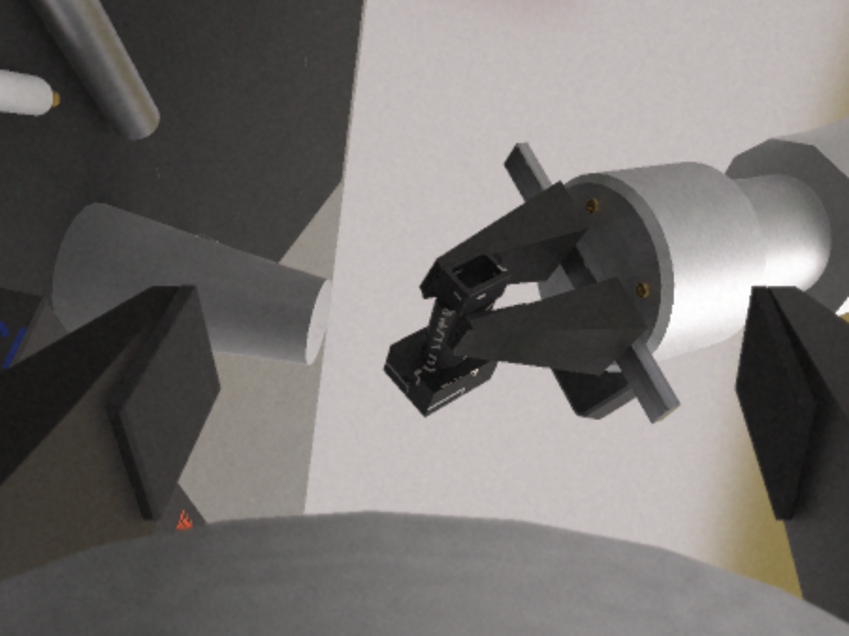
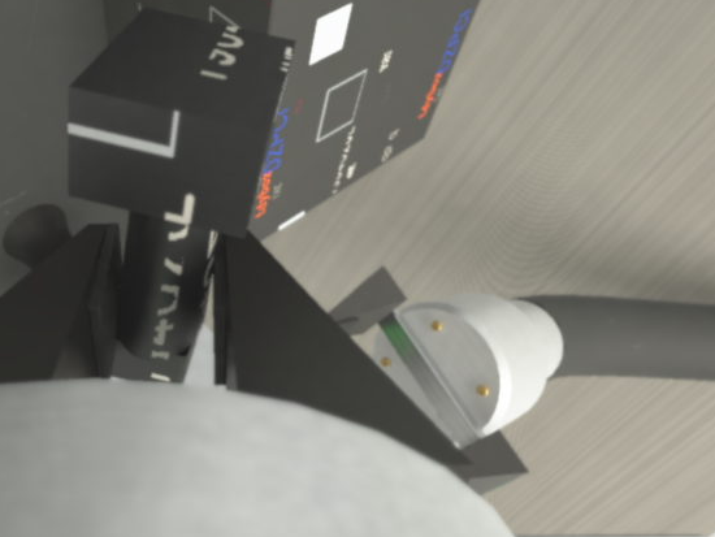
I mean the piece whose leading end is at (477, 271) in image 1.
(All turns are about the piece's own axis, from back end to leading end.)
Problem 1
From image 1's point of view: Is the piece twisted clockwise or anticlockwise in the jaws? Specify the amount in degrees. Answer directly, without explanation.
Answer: anticlockwise, 12 degrees

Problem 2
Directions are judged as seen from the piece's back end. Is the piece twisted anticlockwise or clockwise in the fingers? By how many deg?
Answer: clockwise, 12 degrees

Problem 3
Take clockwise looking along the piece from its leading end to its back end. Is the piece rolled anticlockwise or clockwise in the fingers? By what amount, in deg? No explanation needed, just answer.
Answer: anticlockwise, 12 degrees
